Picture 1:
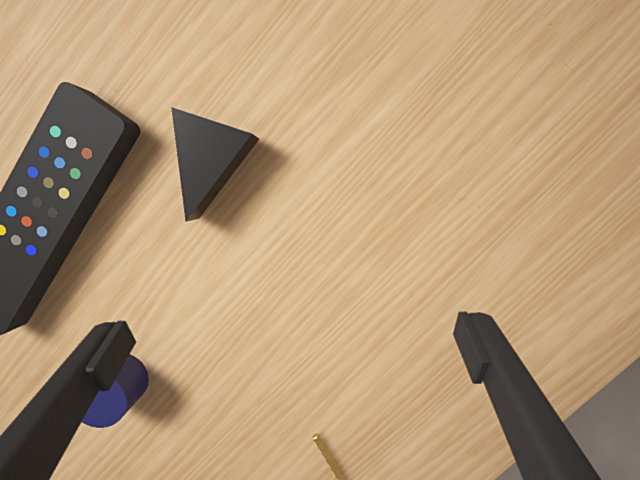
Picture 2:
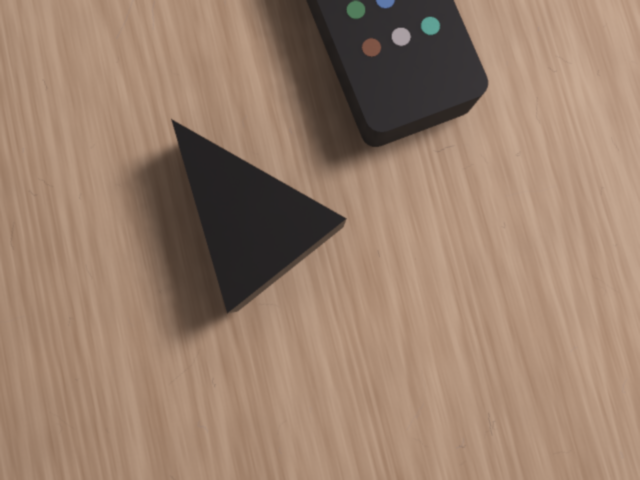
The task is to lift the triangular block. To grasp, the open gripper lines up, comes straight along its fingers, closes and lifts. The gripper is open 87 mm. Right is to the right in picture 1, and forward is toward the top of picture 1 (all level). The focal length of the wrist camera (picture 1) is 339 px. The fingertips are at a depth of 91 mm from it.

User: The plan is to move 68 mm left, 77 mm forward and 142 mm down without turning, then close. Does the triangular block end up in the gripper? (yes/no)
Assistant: yes

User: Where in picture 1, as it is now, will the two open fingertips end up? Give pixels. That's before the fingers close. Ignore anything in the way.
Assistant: [144, 128] and [276, 122]

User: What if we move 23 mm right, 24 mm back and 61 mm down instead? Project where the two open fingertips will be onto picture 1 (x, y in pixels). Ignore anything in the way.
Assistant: [262, 324] and [453, 320]

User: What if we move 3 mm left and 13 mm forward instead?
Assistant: [117, 285] and [446, 275]
